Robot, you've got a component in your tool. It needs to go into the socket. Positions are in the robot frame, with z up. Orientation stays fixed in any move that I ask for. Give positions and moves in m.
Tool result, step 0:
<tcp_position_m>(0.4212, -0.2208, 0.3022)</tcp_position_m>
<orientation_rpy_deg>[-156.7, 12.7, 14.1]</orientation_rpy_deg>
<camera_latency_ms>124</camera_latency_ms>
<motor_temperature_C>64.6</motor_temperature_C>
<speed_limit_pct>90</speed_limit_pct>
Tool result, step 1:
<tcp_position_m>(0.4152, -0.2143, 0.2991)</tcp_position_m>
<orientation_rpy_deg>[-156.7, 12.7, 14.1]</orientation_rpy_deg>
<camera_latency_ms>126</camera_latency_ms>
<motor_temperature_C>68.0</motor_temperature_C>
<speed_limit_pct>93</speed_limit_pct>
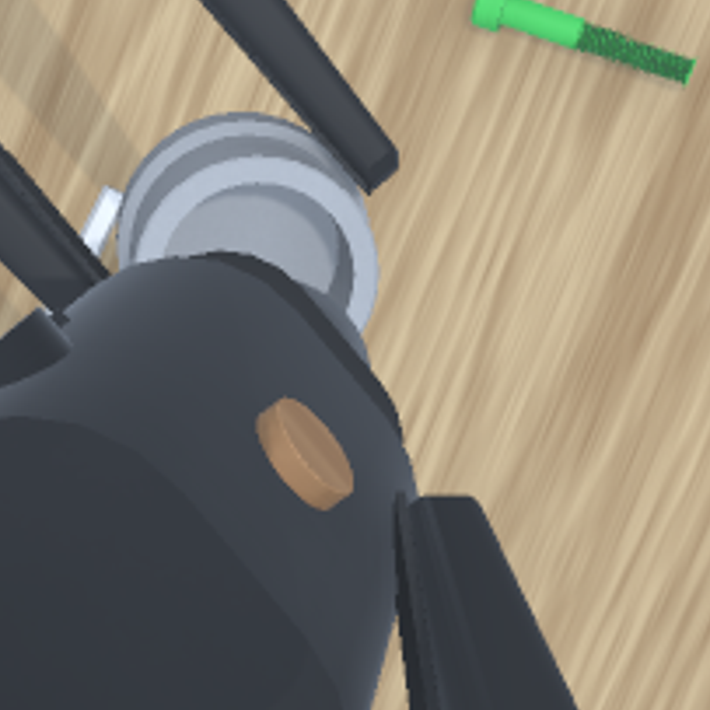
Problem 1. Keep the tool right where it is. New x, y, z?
(0.4152, -0.2143, 0.2991)

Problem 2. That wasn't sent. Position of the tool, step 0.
(0.4212, -0.2208, 0.3022)

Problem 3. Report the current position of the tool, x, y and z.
(0.4152, -0.2143, 0.2991)
